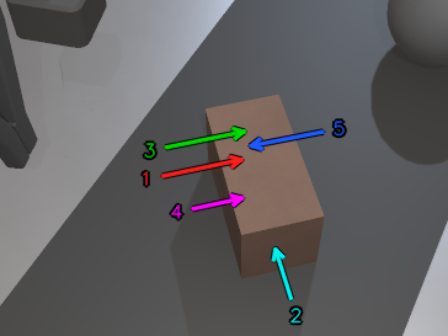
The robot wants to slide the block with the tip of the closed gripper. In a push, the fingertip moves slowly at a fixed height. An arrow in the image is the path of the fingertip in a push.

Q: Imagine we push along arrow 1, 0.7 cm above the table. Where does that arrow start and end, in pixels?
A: From (163, 175) to (241, 159)

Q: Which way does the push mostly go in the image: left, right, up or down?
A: right

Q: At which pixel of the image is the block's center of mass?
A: (260, 184)

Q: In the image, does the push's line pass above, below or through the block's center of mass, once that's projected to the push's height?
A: Above it

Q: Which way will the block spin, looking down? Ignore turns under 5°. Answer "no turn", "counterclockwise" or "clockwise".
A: clockwise
